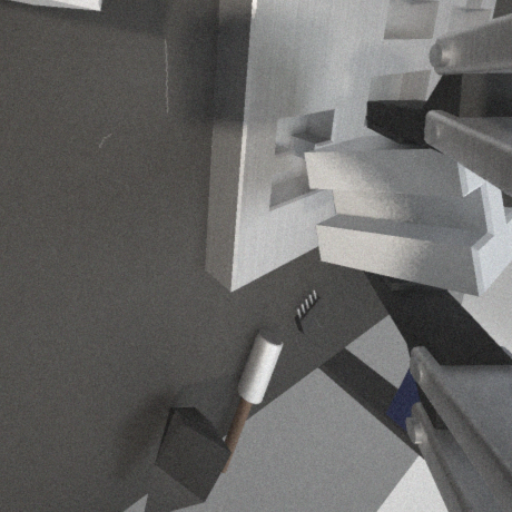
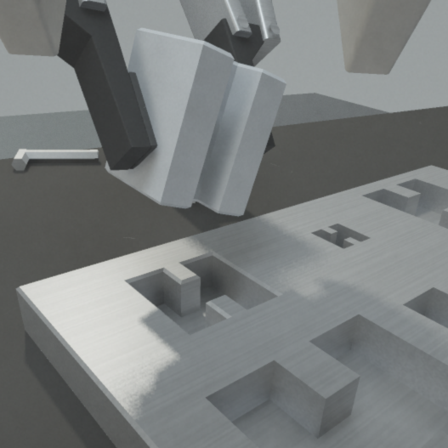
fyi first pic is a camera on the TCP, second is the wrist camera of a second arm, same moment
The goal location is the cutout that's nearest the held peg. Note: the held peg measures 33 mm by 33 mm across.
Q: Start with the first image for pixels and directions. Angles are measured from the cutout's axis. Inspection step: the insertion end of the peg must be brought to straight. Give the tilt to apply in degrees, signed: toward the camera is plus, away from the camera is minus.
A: 7.7°

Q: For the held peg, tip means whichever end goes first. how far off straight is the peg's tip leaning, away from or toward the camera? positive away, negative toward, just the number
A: +7.7°

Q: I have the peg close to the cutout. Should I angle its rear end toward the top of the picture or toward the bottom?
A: Bottom

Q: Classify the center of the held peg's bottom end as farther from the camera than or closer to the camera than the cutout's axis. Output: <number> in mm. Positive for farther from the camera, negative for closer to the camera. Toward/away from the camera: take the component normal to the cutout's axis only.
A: -14.2

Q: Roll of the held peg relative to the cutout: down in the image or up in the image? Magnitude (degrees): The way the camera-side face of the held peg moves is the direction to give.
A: 0.5° up

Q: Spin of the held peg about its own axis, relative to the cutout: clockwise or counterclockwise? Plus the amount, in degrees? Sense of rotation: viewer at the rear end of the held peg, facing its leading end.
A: 0.5° clockwise

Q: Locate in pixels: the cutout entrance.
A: (305,157)

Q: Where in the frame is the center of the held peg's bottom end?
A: (341,193)

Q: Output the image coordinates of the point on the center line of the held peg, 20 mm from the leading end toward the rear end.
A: (400,197)

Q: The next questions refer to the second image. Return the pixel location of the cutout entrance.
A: (203,287)

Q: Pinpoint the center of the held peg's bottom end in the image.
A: (174,194)

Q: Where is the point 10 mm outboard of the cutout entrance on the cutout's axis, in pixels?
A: (203,260)

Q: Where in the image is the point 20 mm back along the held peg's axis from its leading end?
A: (191,133)

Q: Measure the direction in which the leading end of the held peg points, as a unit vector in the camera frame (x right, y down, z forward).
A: [-0.32, 0.89, 0.32]

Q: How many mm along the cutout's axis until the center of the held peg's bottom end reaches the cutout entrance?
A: 27.5 mm

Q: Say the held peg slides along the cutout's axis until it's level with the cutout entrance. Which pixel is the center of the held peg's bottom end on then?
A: (175,268)

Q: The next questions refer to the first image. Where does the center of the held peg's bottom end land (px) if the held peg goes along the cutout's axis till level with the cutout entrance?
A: (278,165)

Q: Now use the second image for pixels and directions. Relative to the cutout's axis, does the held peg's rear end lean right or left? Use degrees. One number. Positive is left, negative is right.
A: -16.1

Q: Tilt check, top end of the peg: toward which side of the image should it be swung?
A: Left

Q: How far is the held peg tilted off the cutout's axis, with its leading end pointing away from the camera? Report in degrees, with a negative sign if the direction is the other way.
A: -10.6

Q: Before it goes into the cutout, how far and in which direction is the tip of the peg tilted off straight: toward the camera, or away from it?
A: 10.6° toward the camera

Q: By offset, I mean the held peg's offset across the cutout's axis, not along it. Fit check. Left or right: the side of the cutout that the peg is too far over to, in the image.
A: Left

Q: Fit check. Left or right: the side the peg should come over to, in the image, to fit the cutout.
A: Right
